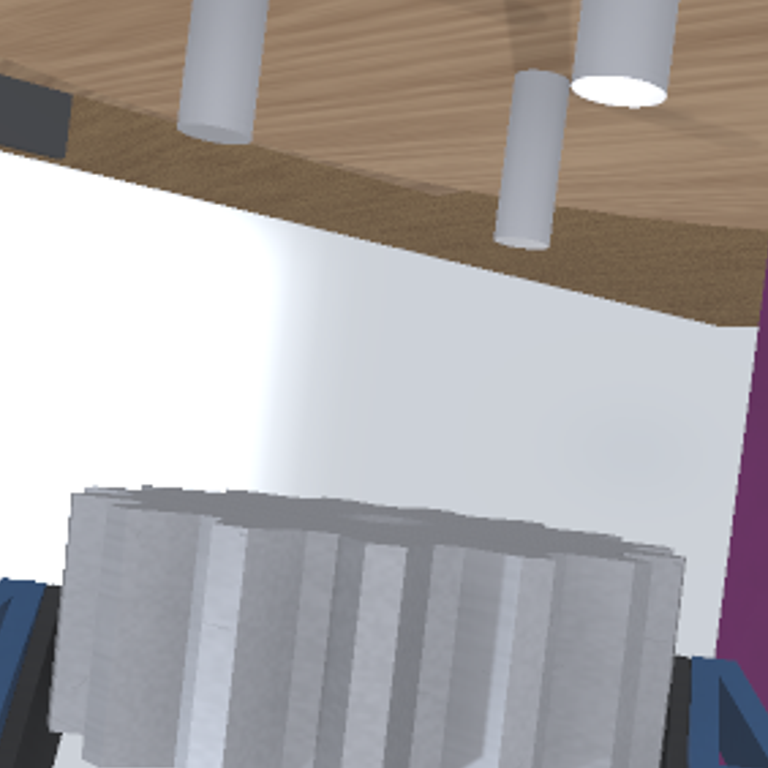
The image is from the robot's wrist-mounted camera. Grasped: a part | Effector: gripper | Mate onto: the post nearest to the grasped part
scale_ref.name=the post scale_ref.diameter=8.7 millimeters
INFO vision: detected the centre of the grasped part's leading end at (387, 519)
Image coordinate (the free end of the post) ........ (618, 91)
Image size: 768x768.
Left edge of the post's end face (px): (571, 85)
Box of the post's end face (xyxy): [571, 75, 666, 106]
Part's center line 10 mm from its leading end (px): (375, 627)
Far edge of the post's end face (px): (613, 105)
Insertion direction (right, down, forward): [0.13, -0.99, -0.02]
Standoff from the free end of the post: 41 mm
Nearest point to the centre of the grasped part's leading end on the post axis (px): (559, 543)
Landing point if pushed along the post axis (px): (444, 74)
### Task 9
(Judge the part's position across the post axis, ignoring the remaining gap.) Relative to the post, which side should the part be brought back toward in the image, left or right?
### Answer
Right
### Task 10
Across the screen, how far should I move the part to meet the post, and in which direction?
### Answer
16 mm to the right
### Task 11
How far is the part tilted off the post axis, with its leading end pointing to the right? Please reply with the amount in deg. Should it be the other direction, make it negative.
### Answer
-0.9
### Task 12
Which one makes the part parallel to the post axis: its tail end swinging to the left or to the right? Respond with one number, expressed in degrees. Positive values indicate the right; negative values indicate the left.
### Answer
-0.9
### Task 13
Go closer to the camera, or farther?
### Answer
Closer.
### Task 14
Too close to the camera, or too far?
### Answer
Too far.
